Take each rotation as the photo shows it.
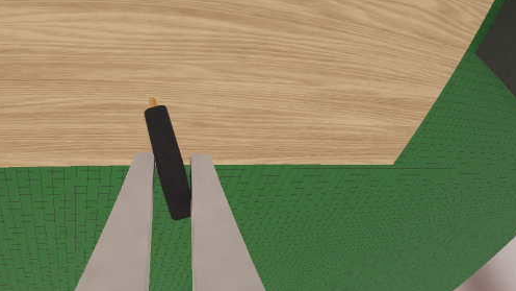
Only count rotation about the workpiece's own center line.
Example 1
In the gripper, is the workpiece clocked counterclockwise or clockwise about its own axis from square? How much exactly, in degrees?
counterclockwise, 11°
